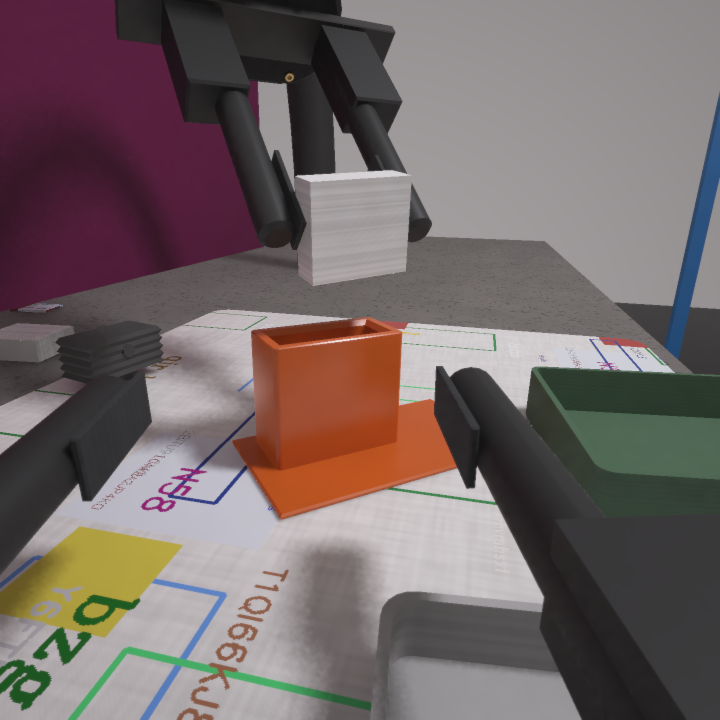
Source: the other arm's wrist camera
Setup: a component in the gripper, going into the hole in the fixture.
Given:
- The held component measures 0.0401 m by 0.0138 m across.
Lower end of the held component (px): [353, 273]
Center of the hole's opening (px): [327, 330]
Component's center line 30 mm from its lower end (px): [354, 193]
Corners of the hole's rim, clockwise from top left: [267, 331], [364, 320], [385, 330], [282, 343]
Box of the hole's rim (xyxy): [267, 320, 385, 343]
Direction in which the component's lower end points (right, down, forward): [-0.02, 0.88, 0.47]
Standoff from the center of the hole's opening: 22.5 mm
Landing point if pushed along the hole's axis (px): [352, 328]

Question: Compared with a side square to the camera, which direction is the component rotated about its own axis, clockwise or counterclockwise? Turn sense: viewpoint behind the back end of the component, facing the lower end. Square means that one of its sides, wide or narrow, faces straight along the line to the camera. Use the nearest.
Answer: Counterclockwise

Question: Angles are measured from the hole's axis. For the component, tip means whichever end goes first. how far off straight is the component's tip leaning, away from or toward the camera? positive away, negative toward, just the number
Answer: +10°

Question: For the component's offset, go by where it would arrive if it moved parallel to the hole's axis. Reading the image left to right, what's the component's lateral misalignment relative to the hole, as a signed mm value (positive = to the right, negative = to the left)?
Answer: +10.0 mm

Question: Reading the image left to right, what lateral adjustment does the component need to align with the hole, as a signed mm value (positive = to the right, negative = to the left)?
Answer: -10.0 mm
